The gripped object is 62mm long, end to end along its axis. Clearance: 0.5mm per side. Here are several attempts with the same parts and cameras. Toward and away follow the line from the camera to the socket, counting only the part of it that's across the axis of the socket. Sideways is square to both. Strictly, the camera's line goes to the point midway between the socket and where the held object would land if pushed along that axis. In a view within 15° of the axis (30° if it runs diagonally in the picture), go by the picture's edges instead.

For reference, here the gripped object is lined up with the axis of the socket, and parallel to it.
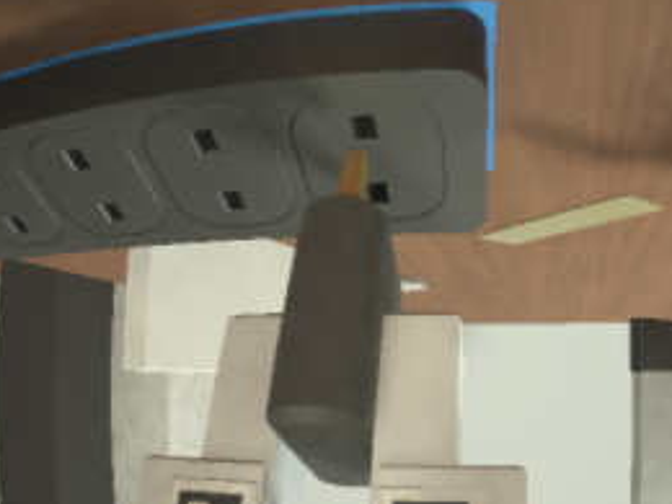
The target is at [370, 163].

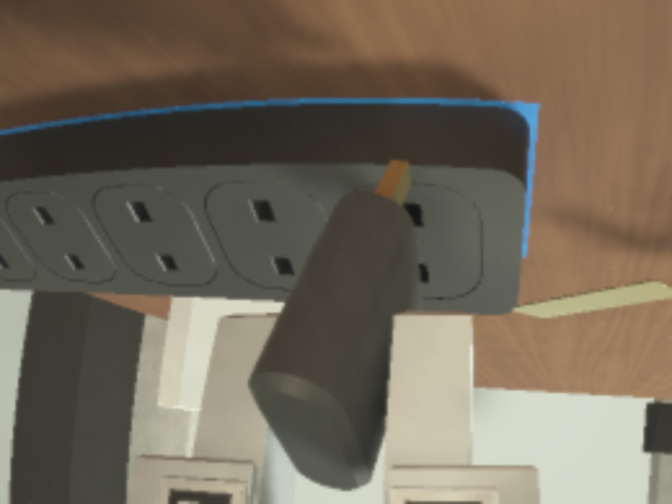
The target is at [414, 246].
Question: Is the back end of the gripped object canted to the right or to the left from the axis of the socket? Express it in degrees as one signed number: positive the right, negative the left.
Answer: -7
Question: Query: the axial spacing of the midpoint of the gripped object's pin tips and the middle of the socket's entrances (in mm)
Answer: 5

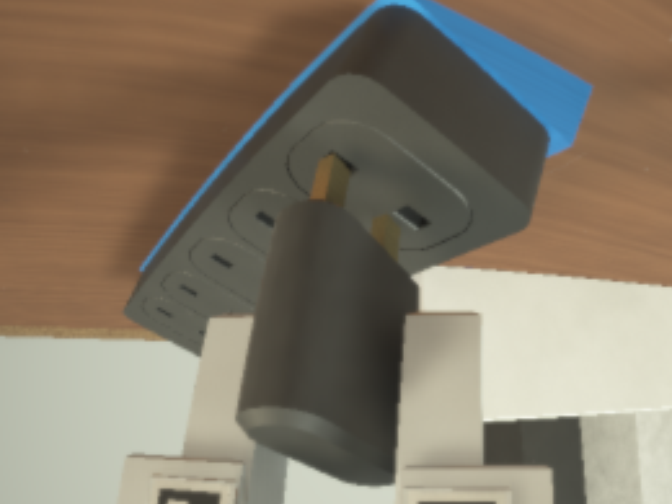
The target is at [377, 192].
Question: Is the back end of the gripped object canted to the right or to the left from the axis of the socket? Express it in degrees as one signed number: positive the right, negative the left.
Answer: 12
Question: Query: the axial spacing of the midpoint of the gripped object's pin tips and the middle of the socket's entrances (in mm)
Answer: 3

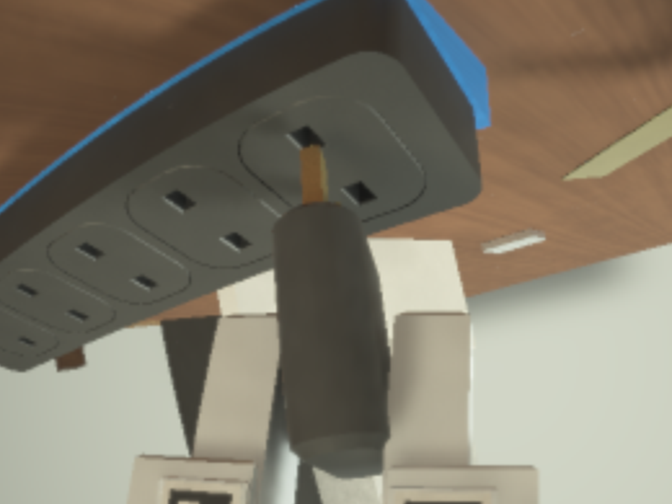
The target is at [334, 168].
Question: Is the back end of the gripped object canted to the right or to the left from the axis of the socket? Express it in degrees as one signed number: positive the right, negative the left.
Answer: 7
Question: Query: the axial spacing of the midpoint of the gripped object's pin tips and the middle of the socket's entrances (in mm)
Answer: 5

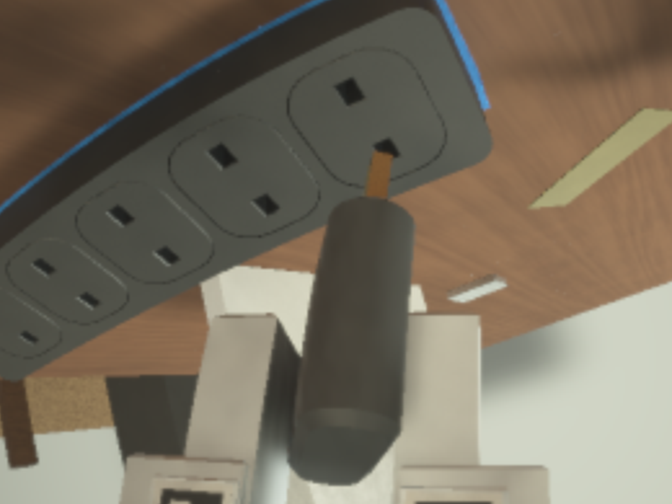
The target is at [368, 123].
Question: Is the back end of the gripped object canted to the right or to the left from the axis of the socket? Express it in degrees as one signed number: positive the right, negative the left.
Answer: -10
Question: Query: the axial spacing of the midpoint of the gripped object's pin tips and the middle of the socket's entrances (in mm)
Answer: 29

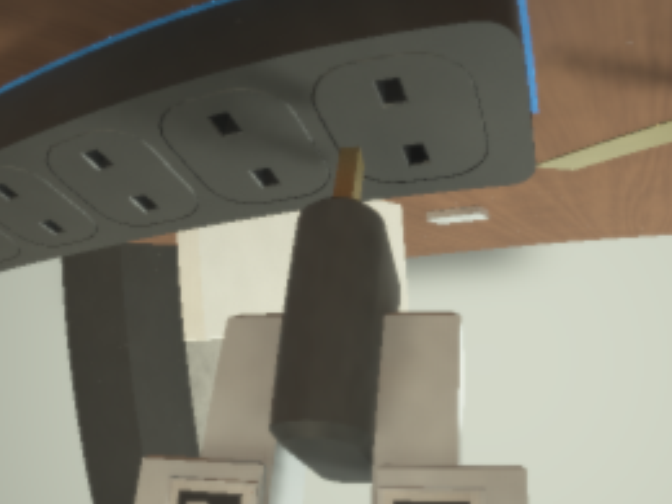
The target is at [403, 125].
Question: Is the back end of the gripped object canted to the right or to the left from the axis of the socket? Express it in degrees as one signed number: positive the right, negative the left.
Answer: -1
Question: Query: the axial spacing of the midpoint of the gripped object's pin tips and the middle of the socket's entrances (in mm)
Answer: 11

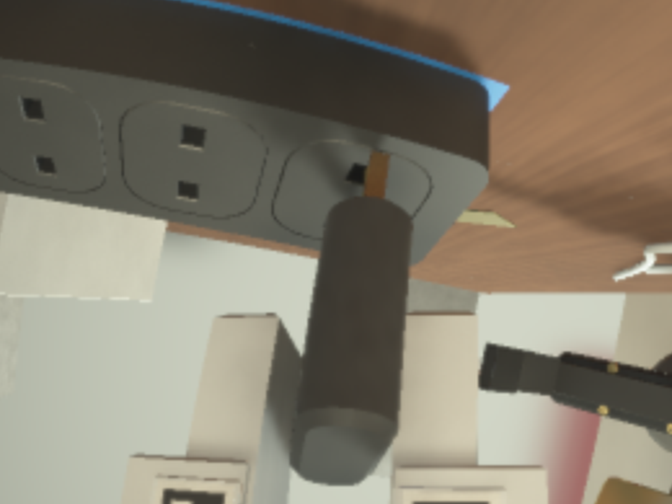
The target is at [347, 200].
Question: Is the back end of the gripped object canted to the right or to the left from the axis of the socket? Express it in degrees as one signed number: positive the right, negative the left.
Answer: -1
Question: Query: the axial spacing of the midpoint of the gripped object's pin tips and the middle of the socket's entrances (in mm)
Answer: 4

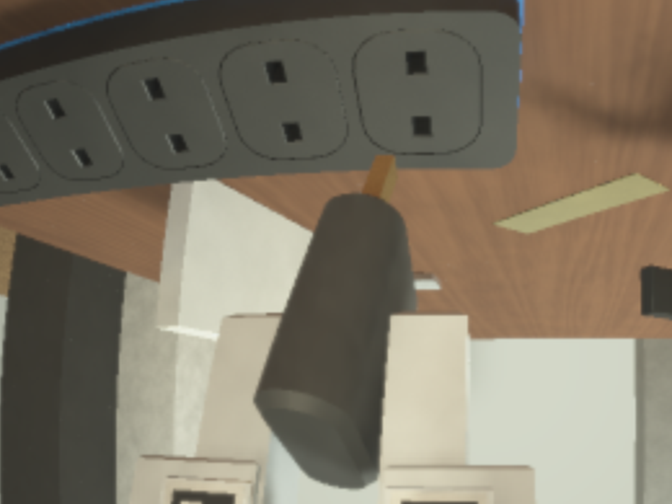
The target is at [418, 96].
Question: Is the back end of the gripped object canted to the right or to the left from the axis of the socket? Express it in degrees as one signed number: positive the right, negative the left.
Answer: -7
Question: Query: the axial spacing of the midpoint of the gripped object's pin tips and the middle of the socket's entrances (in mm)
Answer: 43
